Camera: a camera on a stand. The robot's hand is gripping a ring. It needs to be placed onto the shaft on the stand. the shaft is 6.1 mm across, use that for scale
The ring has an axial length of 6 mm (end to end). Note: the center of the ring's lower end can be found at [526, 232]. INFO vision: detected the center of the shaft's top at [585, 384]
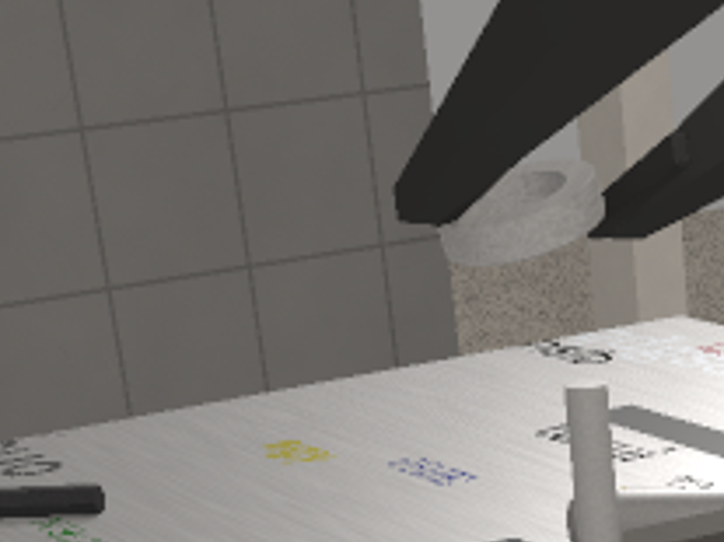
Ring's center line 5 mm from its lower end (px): [515, 196]
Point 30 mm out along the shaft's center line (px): [565, 162]
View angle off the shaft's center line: 78 deg
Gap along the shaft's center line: 21.7 mm
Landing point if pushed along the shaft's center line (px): [541, 392]
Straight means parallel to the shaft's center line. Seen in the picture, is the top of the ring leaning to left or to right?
left
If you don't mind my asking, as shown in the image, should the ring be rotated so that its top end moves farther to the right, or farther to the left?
Its top end should move 11° farther to the right.
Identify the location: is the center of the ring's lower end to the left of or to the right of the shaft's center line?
Left
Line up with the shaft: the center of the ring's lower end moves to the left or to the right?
Right
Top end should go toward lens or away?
away
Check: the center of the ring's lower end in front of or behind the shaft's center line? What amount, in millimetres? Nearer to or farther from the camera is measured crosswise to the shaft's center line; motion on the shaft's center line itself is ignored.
Unclear from this view: somewhere between 9.0 mm in front and 2.0 mm behind. A closer look or another angle would help.
